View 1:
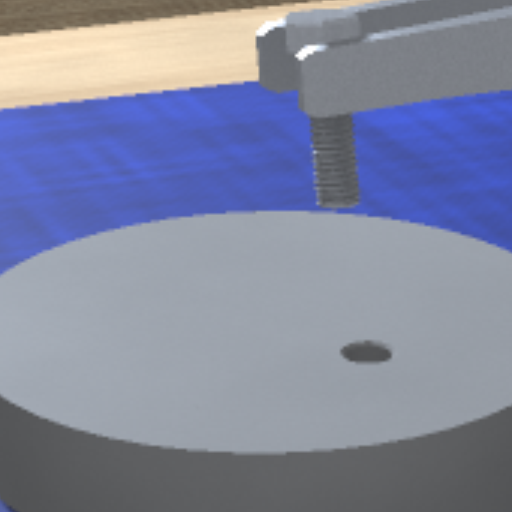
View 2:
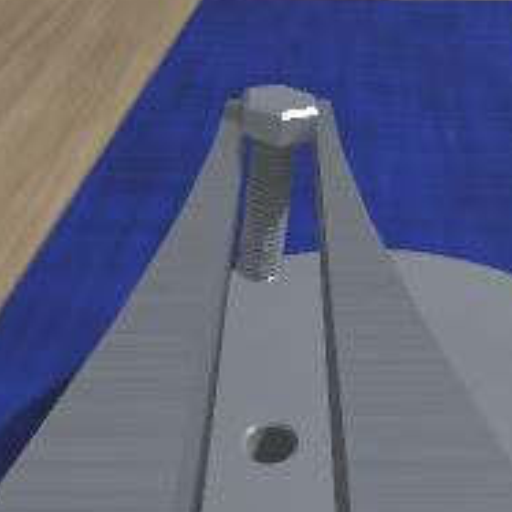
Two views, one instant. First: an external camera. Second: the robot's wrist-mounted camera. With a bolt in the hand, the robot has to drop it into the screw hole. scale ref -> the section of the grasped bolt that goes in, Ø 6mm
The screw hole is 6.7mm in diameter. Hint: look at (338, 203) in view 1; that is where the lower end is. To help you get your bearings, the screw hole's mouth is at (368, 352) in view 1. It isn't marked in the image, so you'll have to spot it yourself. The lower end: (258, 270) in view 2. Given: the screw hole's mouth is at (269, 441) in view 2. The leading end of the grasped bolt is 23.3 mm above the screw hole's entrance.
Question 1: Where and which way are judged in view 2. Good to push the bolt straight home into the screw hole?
Not yet. Tilt the bolt's rear end 7° to the left, pivoting on its lower end. Shift the bolt 1.4 mm to the right and 4.7 mm toward the viewer. Then guide it straight in.
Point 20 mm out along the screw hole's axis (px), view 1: (364, 217)
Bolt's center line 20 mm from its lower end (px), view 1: (324, 52)
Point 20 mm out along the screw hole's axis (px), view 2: (268, 313)
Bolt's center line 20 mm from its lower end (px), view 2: (276, 133)
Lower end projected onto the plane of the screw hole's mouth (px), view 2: (259, 417)
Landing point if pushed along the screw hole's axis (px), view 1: (344, 362)
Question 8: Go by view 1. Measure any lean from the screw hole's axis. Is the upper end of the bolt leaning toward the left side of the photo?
Yes
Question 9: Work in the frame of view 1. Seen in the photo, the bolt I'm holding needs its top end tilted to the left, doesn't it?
No
